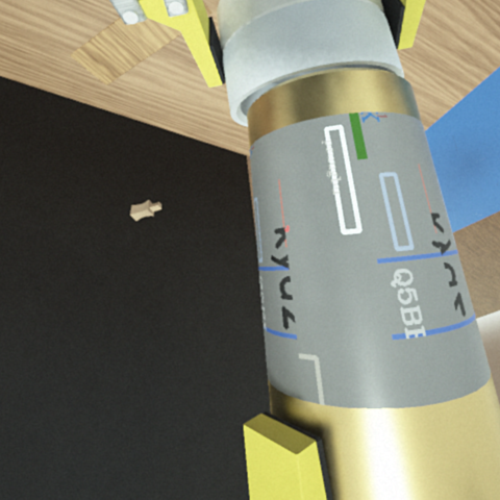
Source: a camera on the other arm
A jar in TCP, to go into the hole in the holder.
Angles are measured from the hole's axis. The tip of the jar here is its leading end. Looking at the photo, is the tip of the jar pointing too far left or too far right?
It's pointing too far right.
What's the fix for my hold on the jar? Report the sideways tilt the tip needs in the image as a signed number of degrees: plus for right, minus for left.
-3°
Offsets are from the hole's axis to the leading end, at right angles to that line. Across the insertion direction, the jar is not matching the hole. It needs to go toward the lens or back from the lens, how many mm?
Back from the lens, 11 mm.
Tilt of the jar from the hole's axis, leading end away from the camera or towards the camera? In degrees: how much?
away, 4°
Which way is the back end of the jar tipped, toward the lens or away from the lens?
Toward the lens
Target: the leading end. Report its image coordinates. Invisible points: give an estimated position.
(326, 105)
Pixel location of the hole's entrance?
(315, 102)
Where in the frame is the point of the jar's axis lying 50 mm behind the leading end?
(351, 251)
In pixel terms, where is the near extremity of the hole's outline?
(307, 73)
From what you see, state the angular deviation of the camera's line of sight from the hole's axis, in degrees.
72°
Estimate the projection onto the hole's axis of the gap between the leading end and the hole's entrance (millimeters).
6 mm
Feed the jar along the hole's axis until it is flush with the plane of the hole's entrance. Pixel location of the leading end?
(323, 90)
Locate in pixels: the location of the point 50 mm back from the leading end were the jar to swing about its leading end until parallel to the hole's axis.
(360, 249)
